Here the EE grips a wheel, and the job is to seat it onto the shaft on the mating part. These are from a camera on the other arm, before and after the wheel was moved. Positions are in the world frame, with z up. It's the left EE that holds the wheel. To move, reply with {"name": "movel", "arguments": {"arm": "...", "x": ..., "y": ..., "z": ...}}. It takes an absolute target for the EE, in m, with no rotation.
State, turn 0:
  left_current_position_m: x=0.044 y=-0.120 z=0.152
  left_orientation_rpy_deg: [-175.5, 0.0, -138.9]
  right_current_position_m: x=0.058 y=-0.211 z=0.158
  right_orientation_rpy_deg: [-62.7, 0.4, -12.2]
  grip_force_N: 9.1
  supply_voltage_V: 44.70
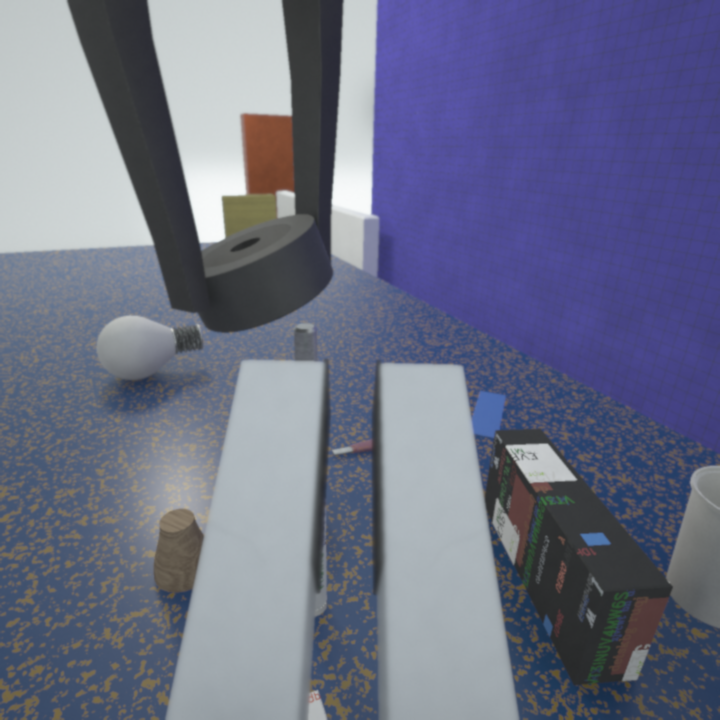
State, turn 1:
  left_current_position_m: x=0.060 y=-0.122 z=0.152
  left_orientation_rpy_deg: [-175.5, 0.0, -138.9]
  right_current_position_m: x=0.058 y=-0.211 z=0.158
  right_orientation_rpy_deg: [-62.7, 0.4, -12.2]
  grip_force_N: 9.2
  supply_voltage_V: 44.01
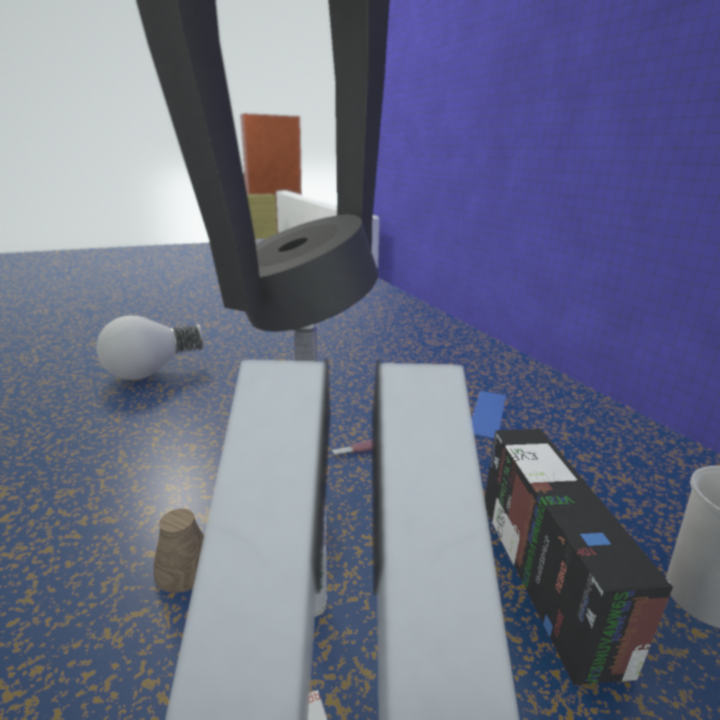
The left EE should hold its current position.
{"name": "movel", "arguments": {"arm": "left", "x": 0.060, "y": -0.122, "z": 0.152}}

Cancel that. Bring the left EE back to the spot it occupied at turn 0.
{"name": "movel", "arguments": {"arm": "left", "x": 0.044, "y": -0.120, "z": 0.152}}

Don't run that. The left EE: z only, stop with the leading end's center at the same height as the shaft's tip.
{"name": "movel", "arguments": {"arm": "left", "x": 0.060, "y": -0.122, "z": 0.142}}
